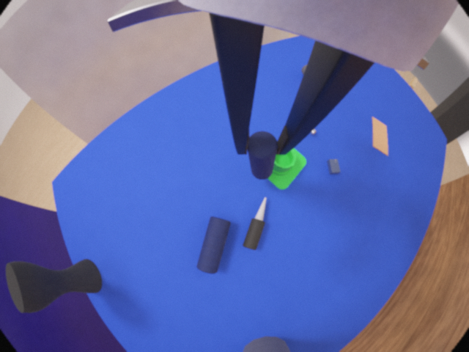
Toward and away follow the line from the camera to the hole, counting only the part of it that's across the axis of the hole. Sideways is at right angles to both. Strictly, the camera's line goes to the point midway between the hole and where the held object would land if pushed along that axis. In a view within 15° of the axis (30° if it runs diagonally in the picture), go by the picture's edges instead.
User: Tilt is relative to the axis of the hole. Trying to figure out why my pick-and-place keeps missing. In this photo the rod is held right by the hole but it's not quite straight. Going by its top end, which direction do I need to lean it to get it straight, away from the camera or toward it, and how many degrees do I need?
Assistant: Away from the camera, 5°
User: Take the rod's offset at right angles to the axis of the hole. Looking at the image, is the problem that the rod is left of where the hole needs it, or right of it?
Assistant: It's left of it.
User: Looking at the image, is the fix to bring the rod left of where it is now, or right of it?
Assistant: The fix is to bring it right.
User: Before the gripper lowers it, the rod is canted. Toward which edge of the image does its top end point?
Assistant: Left
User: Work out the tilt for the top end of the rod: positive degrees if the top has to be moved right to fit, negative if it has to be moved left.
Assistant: +7°
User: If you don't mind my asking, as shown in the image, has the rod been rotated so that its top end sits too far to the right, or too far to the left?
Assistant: Its top end sits 7° too far to the left.
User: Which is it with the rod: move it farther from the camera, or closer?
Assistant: Move it farther from the camera, 32.5 mm.
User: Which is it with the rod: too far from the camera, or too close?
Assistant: Too close to the camera, 32.5 mm.
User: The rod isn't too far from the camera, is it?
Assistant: No, it isn't.
